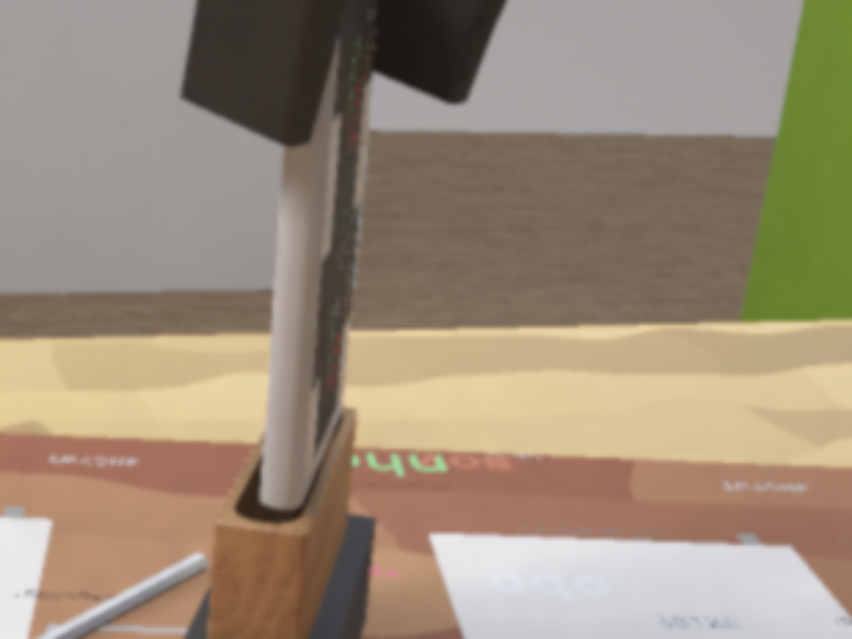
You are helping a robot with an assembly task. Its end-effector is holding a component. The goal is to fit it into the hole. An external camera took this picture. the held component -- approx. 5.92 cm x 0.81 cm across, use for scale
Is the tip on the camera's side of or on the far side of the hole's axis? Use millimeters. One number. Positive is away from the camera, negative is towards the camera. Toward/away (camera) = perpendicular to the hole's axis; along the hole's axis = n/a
0.0
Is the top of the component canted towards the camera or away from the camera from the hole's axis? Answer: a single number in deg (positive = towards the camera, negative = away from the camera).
0
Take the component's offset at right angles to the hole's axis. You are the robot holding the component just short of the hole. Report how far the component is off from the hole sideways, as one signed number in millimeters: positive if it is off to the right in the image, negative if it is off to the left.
+2.3 mm
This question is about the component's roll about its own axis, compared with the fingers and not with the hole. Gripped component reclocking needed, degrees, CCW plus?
-20°
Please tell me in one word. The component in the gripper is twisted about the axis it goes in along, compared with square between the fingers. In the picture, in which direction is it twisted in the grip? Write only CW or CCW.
CCW
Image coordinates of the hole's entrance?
(293, 458)
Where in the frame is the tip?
(304, 452)
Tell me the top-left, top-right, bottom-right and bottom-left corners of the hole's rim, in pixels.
(289, 402), (347, 410), (297, 527), (227, 517)
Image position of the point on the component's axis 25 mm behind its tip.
(313, 338)
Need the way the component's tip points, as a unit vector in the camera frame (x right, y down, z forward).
[-0.06, 0.92, 0.39]
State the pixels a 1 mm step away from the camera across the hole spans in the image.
1.9
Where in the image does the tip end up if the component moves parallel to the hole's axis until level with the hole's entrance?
(304, 459)
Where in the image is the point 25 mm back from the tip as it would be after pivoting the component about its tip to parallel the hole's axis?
(313, 338)
